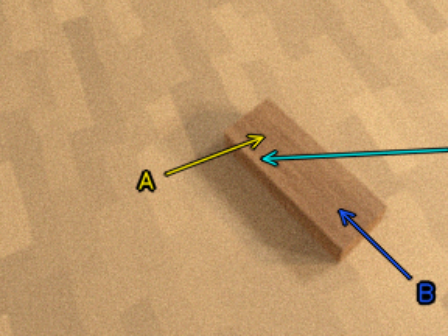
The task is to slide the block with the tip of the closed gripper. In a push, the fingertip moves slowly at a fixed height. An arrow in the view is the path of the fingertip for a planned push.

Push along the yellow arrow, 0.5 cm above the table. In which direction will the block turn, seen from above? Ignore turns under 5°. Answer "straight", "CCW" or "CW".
CW
